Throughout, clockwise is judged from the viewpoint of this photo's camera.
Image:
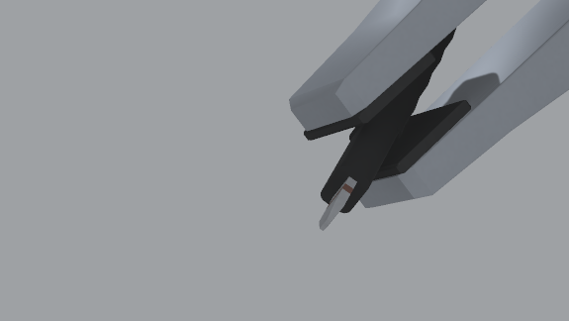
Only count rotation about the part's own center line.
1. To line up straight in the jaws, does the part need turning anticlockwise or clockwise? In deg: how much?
19 degrees clockwise

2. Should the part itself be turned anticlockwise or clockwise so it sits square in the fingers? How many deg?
19 degrees clockwise

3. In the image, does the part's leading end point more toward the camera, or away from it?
toward
